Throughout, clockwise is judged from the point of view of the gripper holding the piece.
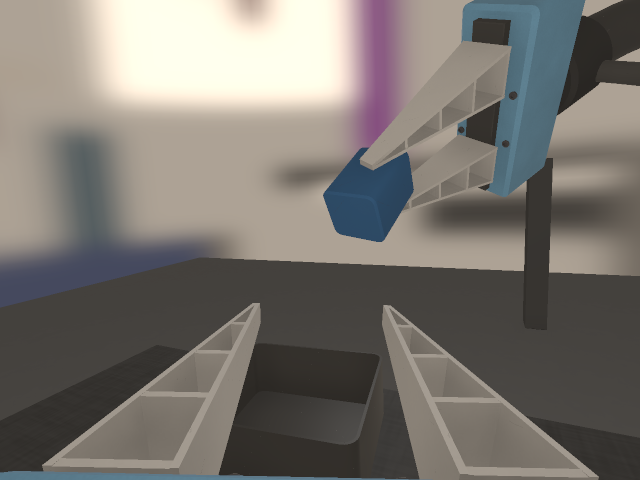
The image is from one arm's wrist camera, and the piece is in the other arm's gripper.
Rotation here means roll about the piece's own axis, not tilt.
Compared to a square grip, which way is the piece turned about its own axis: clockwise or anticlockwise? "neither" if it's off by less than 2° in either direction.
clockwise
